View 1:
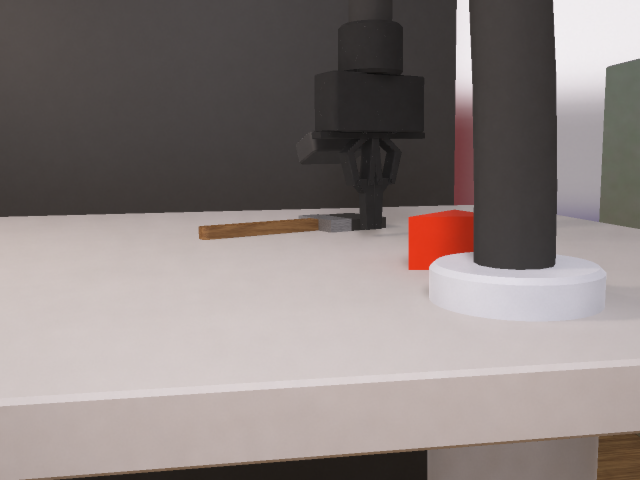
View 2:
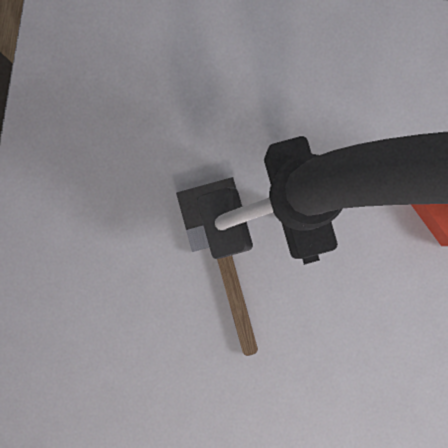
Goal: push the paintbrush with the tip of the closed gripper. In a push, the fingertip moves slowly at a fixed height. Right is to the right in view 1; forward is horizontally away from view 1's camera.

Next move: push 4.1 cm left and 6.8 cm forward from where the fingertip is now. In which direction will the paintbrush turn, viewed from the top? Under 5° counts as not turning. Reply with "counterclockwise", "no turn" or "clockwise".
counterclockwise
